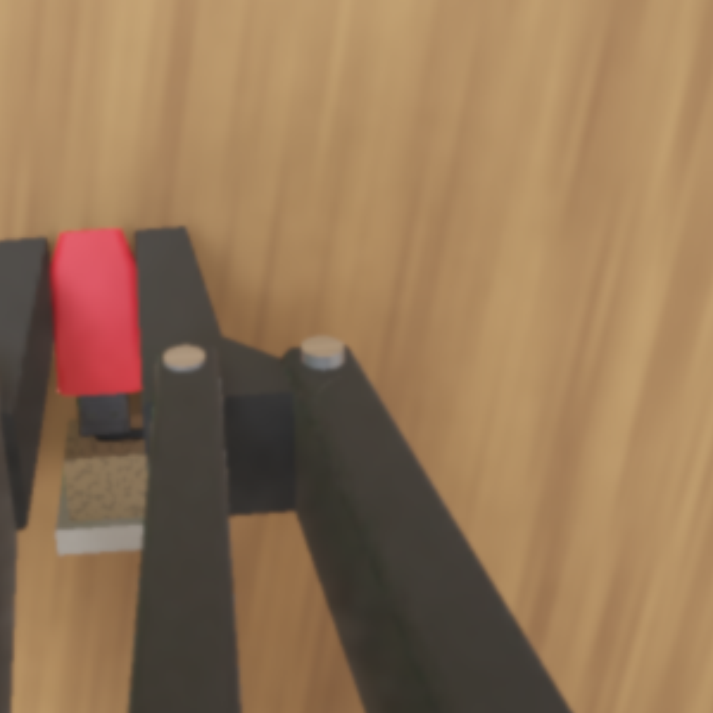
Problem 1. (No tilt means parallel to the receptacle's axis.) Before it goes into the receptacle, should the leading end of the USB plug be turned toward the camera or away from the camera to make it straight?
away
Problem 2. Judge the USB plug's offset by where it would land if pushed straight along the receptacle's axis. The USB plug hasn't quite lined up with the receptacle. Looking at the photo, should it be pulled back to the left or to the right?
It should be pulled back to the right.
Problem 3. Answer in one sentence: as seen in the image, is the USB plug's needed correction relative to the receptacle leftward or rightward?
Its needed correction is rightward.
